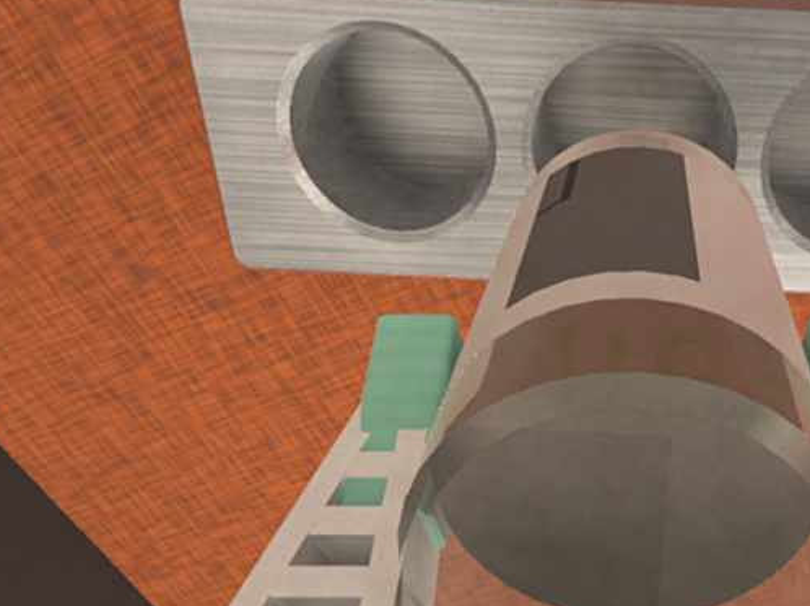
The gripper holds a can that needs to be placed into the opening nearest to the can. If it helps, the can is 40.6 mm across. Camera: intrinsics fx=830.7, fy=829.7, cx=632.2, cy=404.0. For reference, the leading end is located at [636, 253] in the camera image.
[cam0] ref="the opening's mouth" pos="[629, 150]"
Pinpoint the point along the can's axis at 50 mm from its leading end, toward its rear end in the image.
[632, 426]
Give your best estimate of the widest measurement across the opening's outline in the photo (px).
200 px
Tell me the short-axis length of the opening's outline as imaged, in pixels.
197 px
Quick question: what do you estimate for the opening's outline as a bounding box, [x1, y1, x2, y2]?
[531, 44, 728, 244]
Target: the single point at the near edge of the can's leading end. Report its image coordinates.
[638, 140]
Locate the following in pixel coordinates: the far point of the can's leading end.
[634, 352]
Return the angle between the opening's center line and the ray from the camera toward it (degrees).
15 degrees
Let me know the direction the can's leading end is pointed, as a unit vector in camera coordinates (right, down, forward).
[0.01, -0.54, 0.84]
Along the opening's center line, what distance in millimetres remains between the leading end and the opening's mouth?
Can't tell exactly from nearly end-on: roughly 33 to 53 mm. A look from the side would settle it.
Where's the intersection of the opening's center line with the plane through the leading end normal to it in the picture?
[626, 232]
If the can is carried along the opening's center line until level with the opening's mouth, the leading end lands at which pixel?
[636, 167]
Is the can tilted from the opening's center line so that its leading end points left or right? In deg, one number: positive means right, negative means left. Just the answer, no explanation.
1
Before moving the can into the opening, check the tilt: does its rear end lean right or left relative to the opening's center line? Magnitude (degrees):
Left, 1 degree
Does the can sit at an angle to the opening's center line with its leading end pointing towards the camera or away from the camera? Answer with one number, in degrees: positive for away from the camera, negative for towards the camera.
-1
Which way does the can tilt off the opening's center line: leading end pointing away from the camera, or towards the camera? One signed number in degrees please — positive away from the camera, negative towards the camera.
-1
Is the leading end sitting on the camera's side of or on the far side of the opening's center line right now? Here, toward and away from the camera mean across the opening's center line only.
Far side
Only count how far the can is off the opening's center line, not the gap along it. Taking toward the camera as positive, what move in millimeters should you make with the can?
4 mm
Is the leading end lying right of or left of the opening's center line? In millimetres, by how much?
Right, 2 mm
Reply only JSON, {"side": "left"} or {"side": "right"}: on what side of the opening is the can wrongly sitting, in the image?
{"side": "right"}
